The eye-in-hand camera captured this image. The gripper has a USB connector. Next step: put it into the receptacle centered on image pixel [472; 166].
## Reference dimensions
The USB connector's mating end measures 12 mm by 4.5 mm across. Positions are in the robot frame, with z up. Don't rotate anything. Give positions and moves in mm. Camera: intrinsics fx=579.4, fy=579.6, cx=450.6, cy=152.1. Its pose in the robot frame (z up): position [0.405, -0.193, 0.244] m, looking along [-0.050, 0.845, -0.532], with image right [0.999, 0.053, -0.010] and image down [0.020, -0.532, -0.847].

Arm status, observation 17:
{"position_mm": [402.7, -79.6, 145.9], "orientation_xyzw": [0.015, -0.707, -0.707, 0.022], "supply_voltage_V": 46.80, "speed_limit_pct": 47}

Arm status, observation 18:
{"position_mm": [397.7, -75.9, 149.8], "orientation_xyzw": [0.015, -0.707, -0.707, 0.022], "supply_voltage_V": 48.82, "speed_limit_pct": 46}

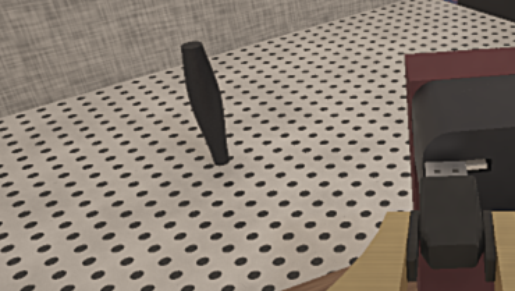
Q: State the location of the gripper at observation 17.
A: [402.7, -79.6, 145.9]
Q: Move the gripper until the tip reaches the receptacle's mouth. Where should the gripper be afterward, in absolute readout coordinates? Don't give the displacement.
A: [405.6, -71.2, 147.3]
